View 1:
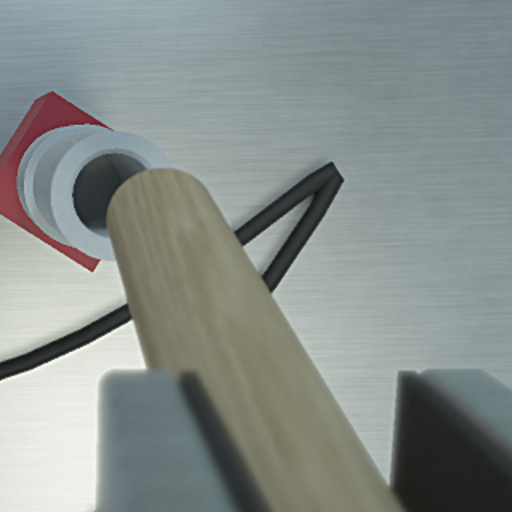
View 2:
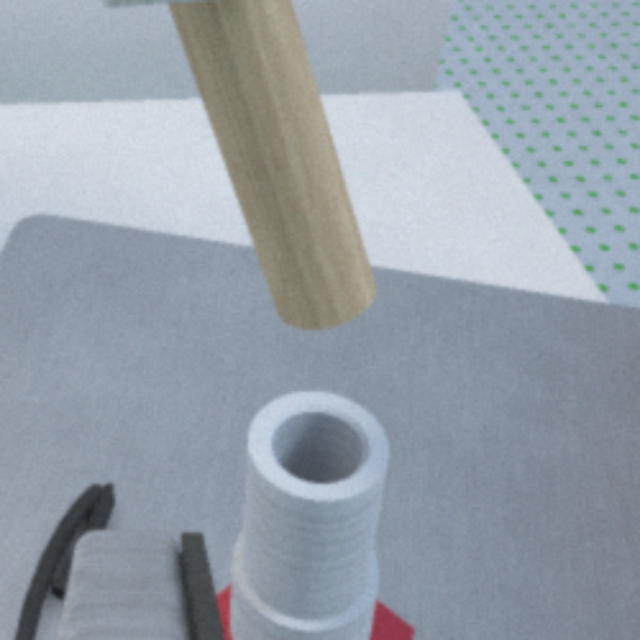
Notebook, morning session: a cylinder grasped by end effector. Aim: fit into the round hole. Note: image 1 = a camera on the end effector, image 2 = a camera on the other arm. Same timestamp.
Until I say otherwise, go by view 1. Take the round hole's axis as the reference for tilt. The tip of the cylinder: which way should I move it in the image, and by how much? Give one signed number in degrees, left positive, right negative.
3.0°

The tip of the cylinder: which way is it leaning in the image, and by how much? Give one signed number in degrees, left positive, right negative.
-3.0°

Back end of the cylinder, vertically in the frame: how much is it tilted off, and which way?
18.8°, down

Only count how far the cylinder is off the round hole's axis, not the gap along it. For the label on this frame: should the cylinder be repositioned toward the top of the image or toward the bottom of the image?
Top

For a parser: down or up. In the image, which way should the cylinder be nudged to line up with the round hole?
up

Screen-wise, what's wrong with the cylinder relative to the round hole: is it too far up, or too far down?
It's too far down on the screen.
